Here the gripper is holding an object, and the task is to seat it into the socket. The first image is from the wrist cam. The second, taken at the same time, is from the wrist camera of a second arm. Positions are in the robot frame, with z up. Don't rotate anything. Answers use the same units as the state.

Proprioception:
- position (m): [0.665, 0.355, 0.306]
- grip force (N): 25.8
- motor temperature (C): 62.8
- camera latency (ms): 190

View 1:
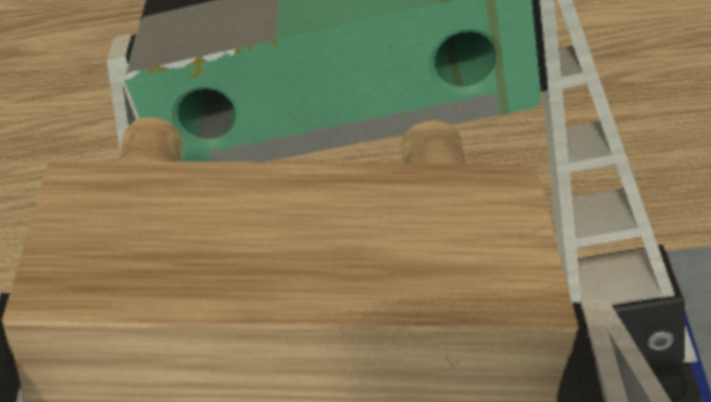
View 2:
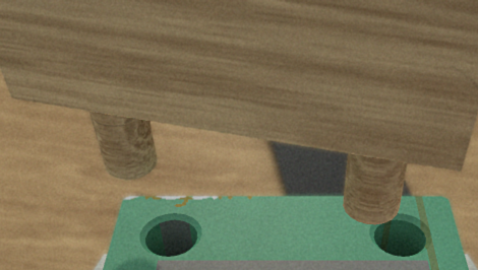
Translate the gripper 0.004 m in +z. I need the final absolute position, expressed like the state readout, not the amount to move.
[0.665, 0.355, 0.310]
